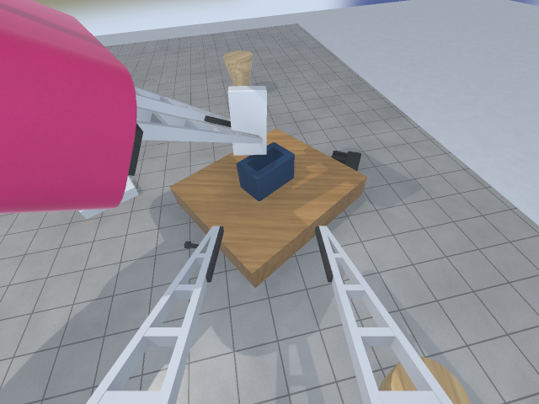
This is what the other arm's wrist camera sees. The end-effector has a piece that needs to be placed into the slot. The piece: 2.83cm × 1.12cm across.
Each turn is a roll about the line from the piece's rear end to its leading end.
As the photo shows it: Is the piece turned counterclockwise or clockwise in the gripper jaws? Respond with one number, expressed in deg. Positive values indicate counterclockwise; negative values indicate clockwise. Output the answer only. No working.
-32
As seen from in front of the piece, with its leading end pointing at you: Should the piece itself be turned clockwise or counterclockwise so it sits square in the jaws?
Clockwise
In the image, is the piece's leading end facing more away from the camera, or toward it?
Away
